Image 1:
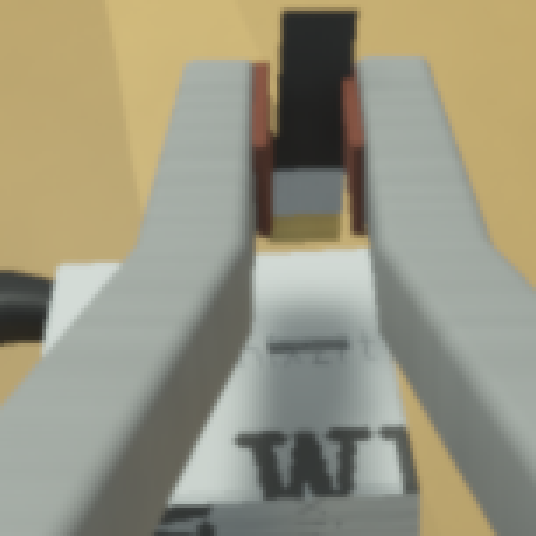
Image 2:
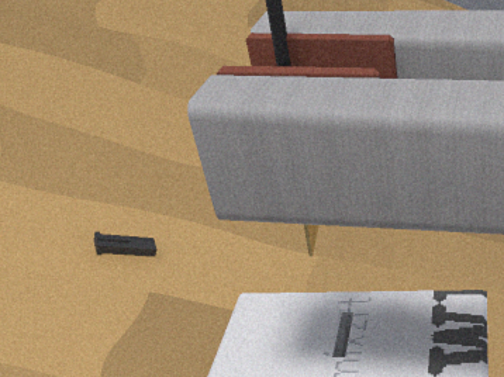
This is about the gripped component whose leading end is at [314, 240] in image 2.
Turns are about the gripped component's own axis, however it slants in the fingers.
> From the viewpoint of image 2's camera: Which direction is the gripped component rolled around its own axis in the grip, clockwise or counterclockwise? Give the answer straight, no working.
Counterclockwise

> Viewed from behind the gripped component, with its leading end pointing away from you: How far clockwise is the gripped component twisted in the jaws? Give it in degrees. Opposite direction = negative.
-8
